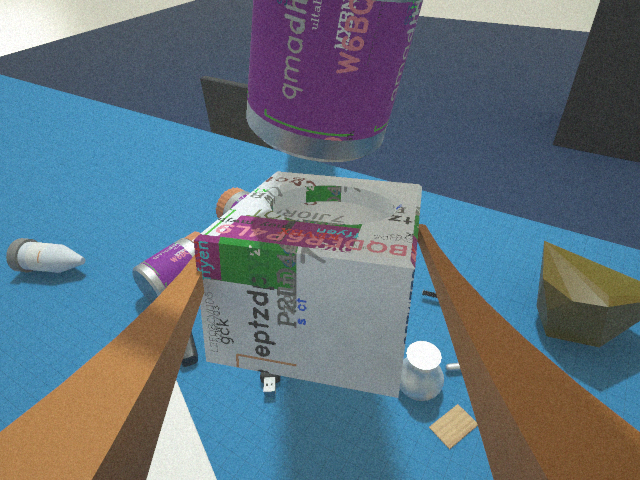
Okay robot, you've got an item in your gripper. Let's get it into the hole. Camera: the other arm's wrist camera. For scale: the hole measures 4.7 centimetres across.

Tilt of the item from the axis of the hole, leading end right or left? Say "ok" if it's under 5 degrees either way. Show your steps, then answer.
Leading end at [315, 129]
30 mm back along its center line: [332, 28]
If it were straight, that would be at [317, 23]
The difference has a component of 15.6 px right
At about 3.57 px/mm, that's 15.6 / 3.57 = 4.4 mm
Its back end leans asin(4.4 / 30) = 8° that way, so its leading end points left
=> Left
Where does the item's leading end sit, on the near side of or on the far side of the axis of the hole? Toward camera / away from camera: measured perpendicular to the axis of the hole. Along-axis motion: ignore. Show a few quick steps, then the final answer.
Leading end at [315, 129], hole at [332, 199]
Gap along the axis ≈ 28.6 mm
Pushed straight in, it lands at [313, 213]
Its miss has a component of 15.2 px to the near side
Scale that way ≈ 0.96 px/mm
Offset = 15.2 / 0.96 = 15.8 mm
=> Near side
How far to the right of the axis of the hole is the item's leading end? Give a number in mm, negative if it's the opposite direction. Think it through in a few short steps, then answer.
Leading end at [315, 129], hole at [332, 199]
Gap along the axis ≈ 28.6 mm
Pushed straight in, it lands at [313, 213]
Its miss has a component of 18.7 px left
Scale that way ≈ 2.78 px/mm
Offset = 18.7 / 2.78 = 6.7 mm
=> -6.7
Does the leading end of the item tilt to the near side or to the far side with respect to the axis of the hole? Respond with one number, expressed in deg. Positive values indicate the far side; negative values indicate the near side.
16
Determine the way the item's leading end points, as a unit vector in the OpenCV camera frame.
[-0.16, 0.75, 0.64]
